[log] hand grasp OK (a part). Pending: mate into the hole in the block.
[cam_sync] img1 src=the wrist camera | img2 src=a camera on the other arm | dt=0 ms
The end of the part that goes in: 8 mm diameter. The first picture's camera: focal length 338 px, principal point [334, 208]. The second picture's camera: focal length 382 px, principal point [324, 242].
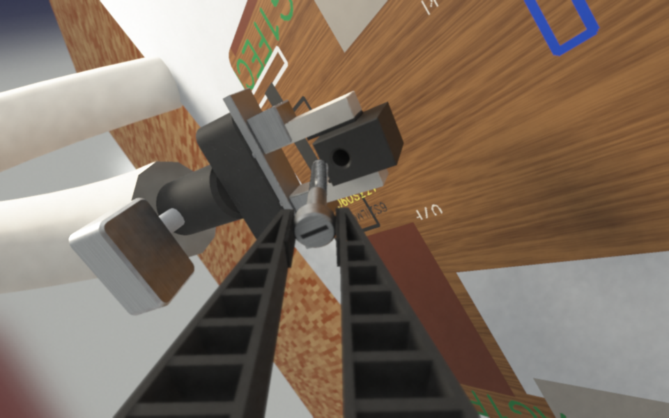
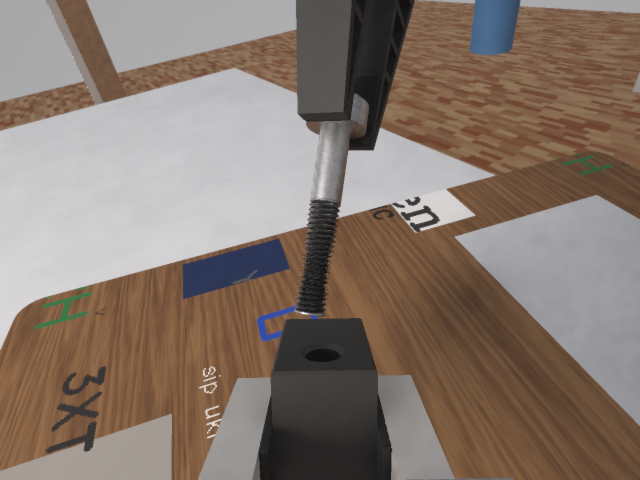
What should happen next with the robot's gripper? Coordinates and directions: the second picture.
Swing the part's back end 9.1 degrees left and 13.0 degrees towards the camera, pivoting on its tip. Move the part 3.1 mm right and 6.0 mm away from the camera. Then guide it straight in.
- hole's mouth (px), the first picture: [340, 158]
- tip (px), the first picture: [320, 166]
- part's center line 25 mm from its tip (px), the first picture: [317, 192]
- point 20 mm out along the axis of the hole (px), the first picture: [329, 174]
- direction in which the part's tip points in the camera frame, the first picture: [0.00, -0.53, 0.85]
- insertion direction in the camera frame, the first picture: [0.27, -0.48, 0.84]
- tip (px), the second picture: [309, 313]
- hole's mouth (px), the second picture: [322, 351]
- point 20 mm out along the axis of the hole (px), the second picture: [321, 277]
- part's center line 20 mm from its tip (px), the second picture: [321, 232]
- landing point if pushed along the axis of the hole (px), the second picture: [310, 362]
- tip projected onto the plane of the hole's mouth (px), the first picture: [327, 157]
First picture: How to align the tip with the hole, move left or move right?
right
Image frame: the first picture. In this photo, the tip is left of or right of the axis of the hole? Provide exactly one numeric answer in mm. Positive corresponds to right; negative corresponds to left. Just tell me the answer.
-6.8
